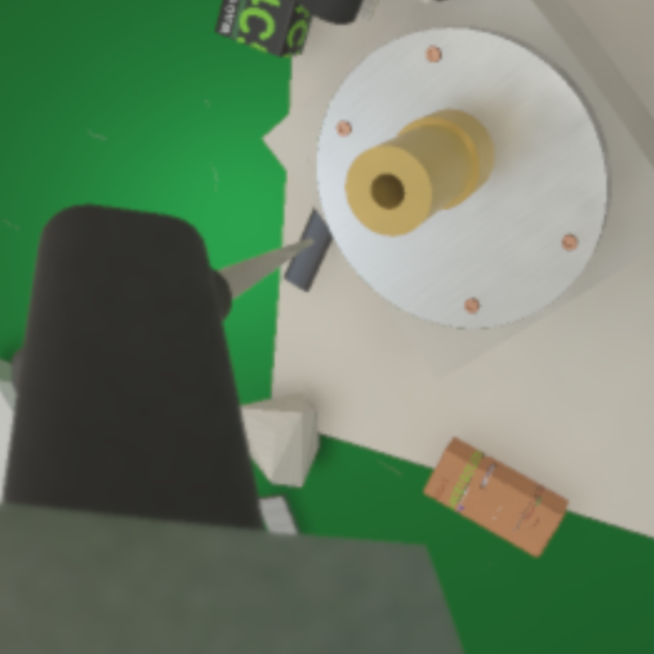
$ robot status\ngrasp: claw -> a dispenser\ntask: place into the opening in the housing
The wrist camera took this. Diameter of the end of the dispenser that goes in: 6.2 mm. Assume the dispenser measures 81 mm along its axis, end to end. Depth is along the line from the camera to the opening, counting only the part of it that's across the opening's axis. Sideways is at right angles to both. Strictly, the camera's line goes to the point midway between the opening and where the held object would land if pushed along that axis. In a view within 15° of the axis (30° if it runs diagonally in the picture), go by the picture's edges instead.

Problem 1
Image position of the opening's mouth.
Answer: (387, 191)

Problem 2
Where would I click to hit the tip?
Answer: (310, 240)

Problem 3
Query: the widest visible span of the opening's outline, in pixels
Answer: 37

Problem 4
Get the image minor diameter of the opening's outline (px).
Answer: 33

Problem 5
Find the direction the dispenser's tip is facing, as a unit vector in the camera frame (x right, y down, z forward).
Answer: [0.62, -0.36, 0.70]

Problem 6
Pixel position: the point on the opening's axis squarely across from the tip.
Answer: (314, 234)

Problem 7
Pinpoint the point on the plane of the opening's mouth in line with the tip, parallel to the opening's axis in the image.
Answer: (383, 196)

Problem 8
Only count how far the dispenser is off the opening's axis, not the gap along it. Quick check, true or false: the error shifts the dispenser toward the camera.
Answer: False

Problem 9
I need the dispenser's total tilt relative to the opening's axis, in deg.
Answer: 2
